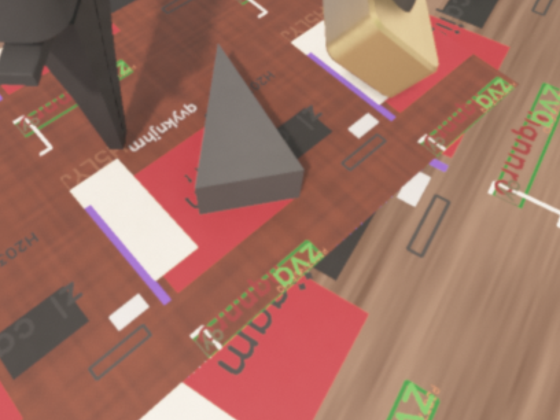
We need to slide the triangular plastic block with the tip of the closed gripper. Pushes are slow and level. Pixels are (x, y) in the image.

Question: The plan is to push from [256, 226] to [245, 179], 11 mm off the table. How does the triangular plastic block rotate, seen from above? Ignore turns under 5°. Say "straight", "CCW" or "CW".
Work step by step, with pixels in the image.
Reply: In the image, it goes mostly up.
The center of mass is at [238, 144].
The push's line passes through the center of mass.
Pushing up, through the center of mass, slides it with almost no turn.
Answer: straight
